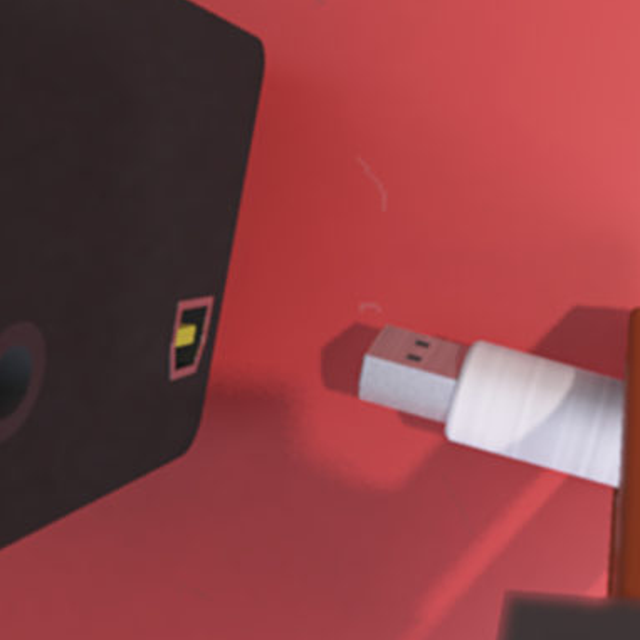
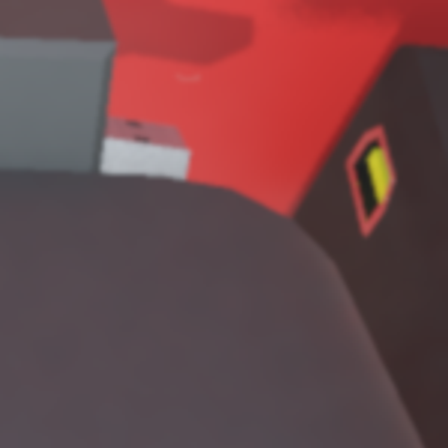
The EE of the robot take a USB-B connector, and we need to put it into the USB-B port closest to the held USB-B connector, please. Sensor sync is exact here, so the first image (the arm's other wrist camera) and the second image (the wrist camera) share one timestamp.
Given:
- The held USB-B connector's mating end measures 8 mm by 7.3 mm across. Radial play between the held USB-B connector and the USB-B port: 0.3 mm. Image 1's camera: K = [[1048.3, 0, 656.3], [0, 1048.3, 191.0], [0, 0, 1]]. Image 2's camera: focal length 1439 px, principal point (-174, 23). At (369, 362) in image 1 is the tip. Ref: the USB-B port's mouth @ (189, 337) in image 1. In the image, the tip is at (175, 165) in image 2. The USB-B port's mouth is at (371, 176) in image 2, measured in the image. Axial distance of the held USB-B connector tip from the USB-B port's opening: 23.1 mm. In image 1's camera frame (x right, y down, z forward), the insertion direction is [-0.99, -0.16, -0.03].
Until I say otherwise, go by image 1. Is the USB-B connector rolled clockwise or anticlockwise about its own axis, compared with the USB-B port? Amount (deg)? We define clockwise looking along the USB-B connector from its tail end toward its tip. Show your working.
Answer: Across its tip, its midline runs from (365, 386) to (374, 338)
Matched to the USB-B port, that would run from (361, 390) to (378, 335)
So it's rolled about 24° anticlockwise
Answer: 24 degrees anticlockwise

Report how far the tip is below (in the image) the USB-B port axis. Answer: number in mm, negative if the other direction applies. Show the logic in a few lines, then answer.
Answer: Tip at (369, 362), USB-B port at (189, 337)
Gap along the axis ≈ 23.1 mm
Pushed straight in, it lands at (188, 333)
Its miss has a component of 3.5 px toward the top of the picture
Scale that way ≈ 8.05 px/mm
Offset = 3.5 / 8.05 = 0.4 mm
Answer: -0.4

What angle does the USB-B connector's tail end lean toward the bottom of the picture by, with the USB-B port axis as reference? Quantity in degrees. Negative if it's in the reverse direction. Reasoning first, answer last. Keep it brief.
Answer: Tip at (369, 362)
30 mm back along its center line: (596, 426)
If it were straight, that would be at (602, 399)
The difference has a component of 27.4 px toward the bottom of the picture
At about 7.97 px/mm, that's 27.4 / 7.97 = 3.4 mm
Its tail end leans asin(3.4 / 30) = 7° that way, so its tip points toward the top of the picture
Answer: +7

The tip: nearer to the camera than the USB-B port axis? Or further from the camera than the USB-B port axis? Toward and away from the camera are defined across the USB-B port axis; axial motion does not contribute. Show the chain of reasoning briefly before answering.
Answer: Image 1: tip at (369, 362), USB-B port at (189, 337)
Image 2: tip at (175, 165), USB-B port at (371, 176)
Let g be the gap along the axis, d the offset away from image 1's camera, and s the offset downward in image 1
s ≈ -0.4 mm
In image 1 it looks 21.4 mm out along the axis: 0.94 g + 0.35 d = 21.4
In image 2 it looks 0.7 mm across the axis (down is positive): -0.89 d - 0.45 s = 0.7
Solving: g = 23.0 mm, d = -0.6 mm
Answer: nearer
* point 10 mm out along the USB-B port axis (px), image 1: (268, 350)
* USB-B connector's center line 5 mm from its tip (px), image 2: (134, 159)
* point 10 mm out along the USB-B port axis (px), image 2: (287, 168)
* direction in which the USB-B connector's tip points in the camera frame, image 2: [0.98, 0.16, 0.13]
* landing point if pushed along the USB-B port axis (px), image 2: (370, 182)

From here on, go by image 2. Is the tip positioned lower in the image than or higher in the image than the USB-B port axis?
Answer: lower

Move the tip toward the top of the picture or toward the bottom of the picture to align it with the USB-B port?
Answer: up
